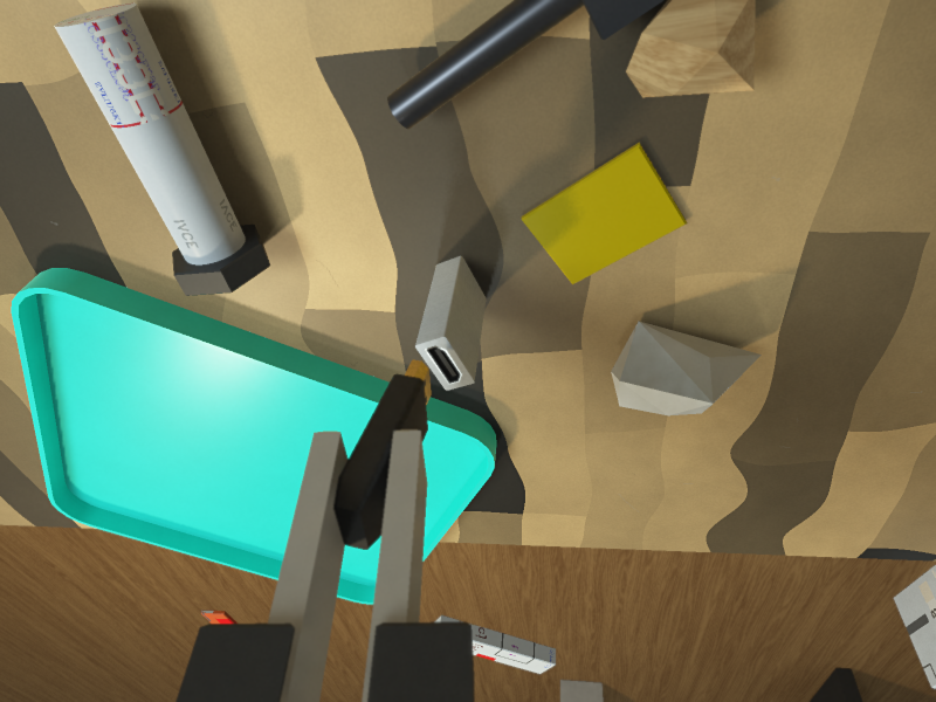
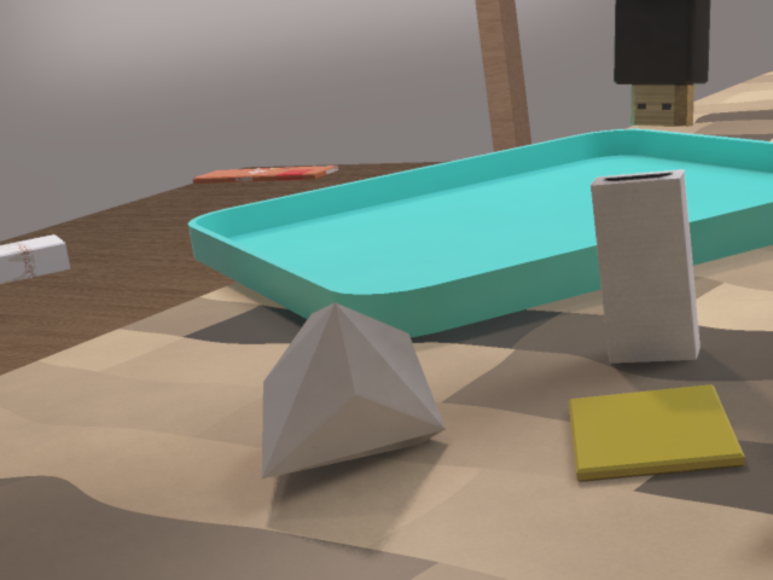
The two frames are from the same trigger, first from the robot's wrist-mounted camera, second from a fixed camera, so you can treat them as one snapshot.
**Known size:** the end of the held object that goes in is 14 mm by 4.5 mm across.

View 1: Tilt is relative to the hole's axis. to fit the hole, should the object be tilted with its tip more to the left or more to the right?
left
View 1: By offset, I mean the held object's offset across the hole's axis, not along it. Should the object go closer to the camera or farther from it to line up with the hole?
Farther
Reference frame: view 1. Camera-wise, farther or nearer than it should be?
Nearer
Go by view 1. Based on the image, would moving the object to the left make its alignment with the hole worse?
Yes
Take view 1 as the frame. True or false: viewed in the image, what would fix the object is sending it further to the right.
True
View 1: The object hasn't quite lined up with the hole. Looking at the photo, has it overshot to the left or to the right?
It has overshot to the left.
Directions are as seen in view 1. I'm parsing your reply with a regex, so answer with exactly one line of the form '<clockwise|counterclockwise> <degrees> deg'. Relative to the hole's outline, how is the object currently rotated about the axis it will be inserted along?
clockwise 25 deg
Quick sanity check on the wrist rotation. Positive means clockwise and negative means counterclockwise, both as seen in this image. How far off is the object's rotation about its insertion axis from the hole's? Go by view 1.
25°
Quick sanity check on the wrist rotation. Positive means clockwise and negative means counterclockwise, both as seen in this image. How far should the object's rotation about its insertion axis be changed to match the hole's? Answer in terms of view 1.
-25°
